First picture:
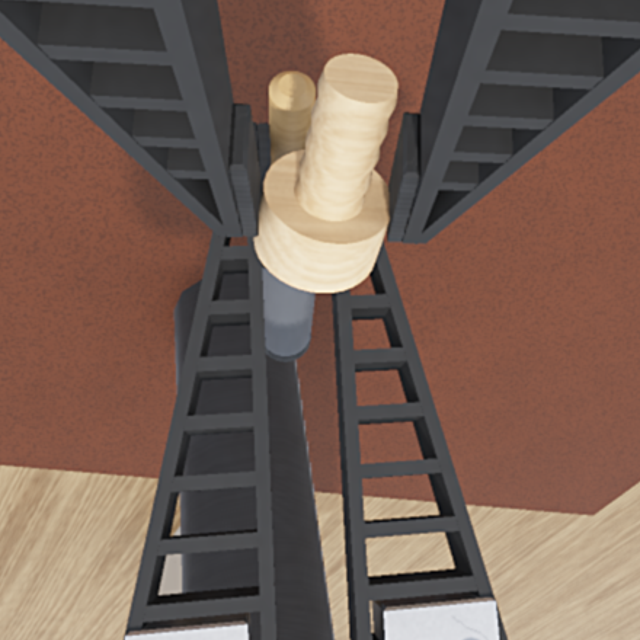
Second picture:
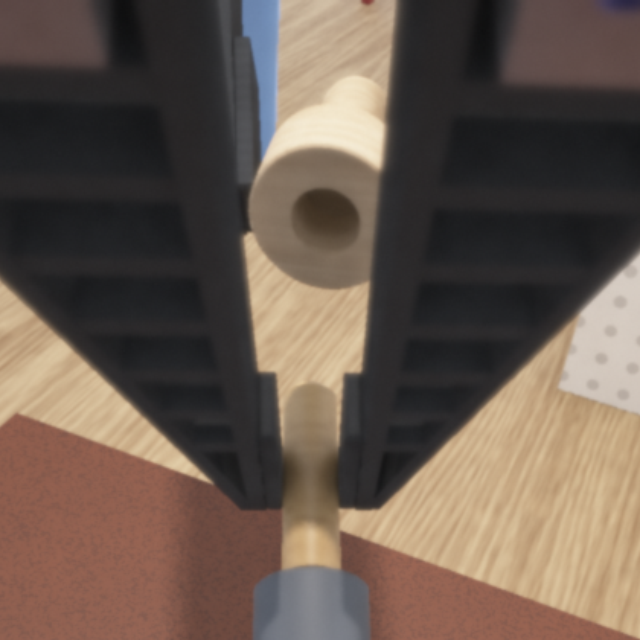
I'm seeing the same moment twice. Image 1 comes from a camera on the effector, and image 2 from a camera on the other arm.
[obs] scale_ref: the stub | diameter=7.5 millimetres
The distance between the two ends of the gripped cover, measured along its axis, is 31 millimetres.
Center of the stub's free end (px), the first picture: (292, 85)
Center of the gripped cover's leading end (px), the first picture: (315, 245)
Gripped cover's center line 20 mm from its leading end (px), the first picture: (343, 143)
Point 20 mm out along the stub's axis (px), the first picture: (294, 3)
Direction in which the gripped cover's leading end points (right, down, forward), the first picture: [-0.26, 0.61, 0.75]
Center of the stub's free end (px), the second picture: (310, 390)
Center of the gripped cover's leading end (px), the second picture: (325, 222)
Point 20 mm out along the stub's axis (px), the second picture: (309, 278)
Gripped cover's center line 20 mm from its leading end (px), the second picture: (347, 145)
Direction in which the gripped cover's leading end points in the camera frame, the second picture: [-0.09, 0.73, -0.68]
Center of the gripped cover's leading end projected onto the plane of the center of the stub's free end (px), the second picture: (325, 242)
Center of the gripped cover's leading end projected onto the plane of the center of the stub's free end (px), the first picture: (314, 253)
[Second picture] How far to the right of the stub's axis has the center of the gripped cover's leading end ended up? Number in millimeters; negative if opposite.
2
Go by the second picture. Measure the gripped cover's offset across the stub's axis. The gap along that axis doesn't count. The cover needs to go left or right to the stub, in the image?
Left
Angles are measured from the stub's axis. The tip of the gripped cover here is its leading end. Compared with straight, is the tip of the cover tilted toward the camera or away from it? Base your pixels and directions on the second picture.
The tip is tilted 17.5° toward the camera.
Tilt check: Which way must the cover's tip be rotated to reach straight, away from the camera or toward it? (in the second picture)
The tip must be rotated 17.5° away from the camera.
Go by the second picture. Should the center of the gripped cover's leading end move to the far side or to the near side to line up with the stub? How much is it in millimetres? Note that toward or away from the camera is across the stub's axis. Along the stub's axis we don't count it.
29 mm to the far side
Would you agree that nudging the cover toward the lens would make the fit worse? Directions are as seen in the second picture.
Yes
